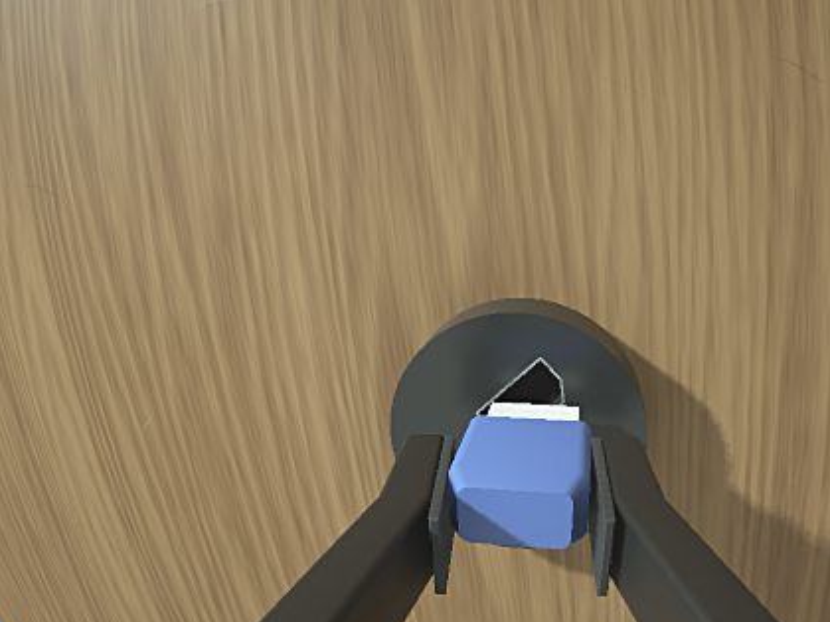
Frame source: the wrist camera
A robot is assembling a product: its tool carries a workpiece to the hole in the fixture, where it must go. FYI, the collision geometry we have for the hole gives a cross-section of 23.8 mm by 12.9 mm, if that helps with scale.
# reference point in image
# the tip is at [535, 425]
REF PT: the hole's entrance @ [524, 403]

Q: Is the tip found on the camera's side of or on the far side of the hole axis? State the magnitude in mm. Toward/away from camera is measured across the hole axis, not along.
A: 2.7 mm to the far side
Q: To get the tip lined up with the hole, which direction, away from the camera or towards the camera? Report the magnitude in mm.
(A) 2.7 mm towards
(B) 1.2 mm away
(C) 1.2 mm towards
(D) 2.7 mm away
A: A
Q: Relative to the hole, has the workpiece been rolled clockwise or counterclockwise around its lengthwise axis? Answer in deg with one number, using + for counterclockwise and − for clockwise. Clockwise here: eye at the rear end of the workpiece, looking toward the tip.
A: -44.3
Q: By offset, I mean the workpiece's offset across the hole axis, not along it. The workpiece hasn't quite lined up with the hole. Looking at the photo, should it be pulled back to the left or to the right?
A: It should be pulled back to the left.
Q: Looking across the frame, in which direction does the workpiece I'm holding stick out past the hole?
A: To the right.
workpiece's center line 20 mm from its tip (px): [527, 458]
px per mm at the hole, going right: 3.6
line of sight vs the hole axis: 22.6°
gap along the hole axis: 6.6 mm
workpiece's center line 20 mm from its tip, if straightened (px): [527, 458]
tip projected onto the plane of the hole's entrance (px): [537, 415]
